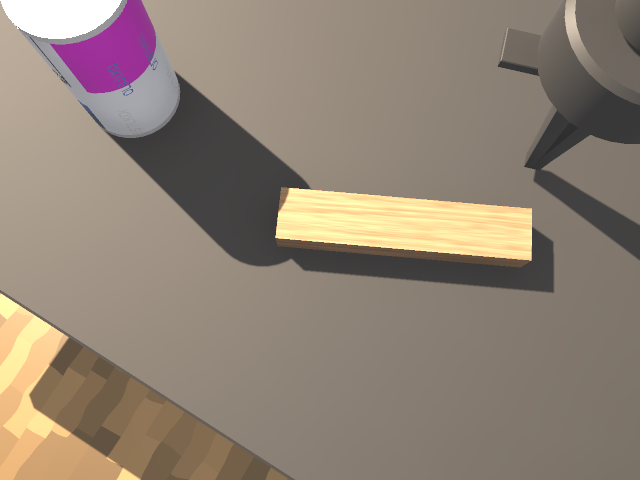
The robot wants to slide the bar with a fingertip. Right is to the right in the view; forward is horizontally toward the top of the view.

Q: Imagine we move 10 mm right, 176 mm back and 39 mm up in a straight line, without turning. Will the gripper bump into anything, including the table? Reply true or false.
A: false
